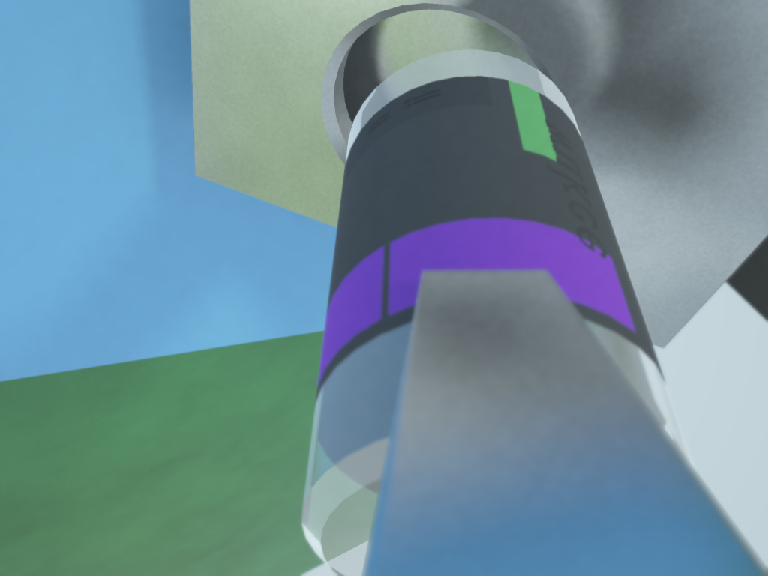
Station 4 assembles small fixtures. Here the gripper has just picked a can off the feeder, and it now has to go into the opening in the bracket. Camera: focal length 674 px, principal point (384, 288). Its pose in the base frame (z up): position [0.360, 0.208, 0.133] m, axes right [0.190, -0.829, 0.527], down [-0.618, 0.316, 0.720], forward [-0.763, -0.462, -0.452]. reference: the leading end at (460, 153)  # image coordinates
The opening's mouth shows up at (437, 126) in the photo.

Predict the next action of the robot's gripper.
Tilt the can's back end 14° to the left and 8° away from the viewer, pivoting on its leading end. Shift the can 6 mm to the left and 9 mm away from the viewer. Then slide it straight in.

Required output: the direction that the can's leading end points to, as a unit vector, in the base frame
[-0.12, -0.58, -0.81]

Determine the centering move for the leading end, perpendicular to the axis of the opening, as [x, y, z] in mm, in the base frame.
[-8.5, 4.0, -4.8]

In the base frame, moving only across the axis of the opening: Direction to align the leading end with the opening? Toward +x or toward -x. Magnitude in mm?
-x, 9 mm

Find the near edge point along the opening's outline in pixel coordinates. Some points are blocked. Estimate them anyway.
(477, 25)

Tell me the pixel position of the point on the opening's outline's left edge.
(332, 82)

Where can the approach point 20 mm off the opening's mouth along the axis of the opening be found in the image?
(408, 189)

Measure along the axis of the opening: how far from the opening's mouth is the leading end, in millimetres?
17 mm

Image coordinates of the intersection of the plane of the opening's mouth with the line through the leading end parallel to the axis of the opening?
(480, 100)

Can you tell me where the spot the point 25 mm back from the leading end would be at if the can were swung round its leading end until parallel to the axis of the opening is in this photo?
(421, 253)

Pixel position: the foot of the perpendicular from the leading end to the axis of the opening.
(413, 178)
